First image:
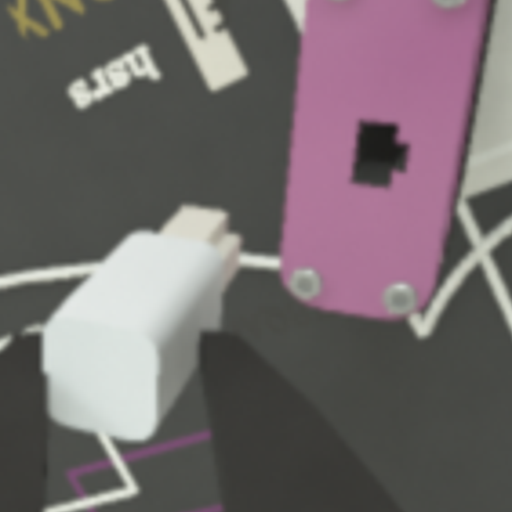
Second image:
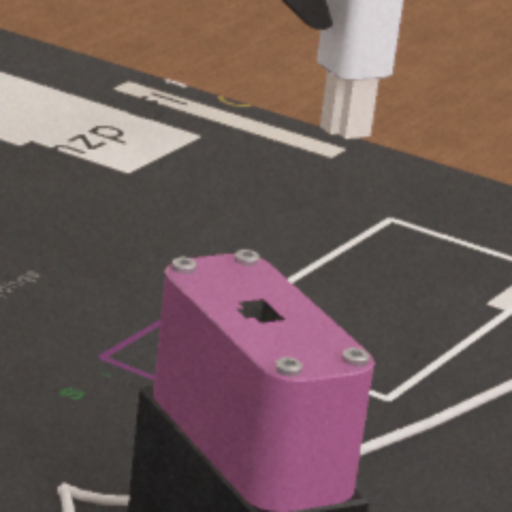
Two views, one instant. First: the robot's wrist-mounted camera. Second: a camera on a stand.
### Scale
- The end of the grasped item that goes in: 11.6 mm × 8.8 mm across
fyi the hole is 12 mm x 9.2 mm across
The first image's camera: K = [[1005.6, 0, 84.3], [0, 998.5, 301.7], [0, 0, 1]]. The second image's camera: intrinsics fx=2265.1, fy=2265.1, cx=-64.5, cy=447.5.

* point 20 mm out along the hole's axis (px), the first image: (356, 190)
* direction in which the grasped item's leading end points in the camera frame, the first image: [0.38, -0.41, 0.83]
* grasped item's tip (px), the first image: (204, 245)
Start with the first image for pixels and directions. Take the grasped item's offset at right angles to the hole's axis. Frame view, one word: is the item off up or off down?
down
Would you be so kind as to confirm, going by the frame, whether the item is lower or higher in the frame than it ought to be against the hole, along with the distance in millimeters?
Lower, 3.0 mm
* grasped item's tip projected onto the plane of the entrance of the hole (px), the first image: (272, 158)
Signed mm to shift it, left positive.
-18.1 mm
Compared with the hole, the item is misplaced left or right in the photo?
Left
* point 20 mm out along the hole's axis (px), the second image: (271, 235)
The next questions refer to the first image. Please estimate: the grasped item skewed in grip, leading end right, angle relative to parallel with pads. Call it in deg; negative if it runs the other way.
23
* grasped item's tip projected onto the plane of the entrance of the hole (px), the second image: (321, 297)
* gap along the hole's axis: 44.1 mm
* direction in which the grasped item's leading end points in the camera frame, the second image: [-0.04, 0.87, 0.50]
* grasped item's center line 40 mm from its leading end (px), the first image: (105, 371)
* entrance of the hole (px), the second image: (261, 311)
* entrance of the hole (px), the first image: (374, 154)
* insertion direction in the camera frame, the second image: [-0.04, 0.87, 0.50]
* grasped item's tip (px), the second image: (345, 129)
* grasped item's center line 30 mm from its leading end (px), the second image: (362, 6)
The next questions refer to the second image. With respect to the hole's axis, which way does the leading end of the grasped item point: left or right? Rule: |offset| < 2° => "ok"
ok
